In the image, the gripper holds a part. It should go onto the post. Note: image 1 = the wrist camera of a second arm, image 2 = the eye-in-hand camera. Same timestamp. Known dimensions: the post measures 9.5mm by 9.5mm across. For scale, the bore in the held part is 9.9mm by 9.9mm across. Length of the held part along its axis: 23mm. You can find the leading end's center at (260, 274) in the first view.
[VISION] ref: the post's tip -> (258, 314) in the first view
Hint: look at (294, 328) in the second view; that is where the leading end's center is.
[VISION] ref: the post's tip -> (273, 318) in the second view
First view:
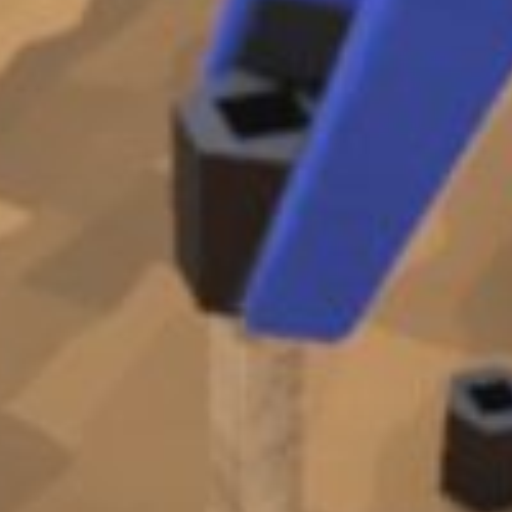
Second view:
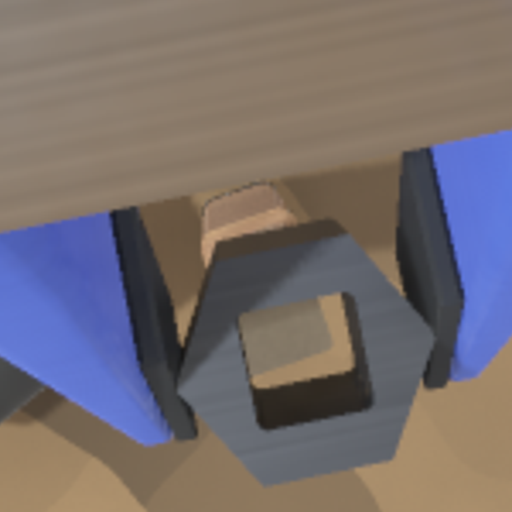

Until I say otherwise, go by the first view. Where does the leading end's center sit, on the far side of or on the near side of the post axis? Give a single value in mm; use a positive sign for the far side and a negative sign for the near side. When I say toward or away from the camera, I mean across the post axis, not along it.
-1.7
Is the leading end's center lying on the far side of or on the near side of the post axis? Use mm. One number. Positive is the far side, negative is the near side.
-1.7
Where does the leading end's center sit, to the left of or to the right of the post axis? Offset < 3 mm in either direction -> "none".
none
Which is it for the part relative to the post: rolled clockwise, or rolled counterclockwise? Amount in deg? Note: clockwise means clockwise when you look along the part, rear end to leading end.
Clockwise, 7.7°
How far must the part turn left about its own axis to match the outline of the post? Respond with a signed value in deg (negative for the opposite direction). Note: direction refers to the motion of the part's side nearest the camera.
-7.7
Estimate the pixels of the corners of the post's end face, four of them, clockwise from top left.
(208, 302), (275, 284), (310, 326), (241, 345)
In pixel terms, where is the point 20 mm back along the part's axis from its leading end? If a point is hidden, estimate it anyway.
(263, 137)
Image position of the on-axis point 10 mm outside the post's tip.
(260, 249)
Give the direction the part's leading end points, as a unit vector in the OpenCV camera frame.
[0.05, 0.87, 0.50]
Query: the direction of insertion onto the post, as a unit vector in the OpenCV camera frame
[0.05, 0.87, 0.50]
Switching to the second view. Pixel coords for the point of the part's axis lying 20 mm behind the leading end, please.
(304, 356)
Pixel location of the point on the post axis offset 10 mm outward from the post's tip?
(277, 330)
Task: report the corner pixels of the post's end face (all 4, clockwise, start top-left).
(211, 288), (303, 256), (335, 348), (244, 380)
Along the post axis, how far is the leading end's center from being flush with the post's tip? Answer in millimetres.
7.3 mm
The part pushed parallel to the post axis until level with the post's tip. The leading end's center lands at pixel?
(291, 320)
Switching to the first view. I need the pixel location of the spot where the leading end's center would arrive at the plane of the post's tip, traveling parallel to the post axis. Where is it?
(259, 322)
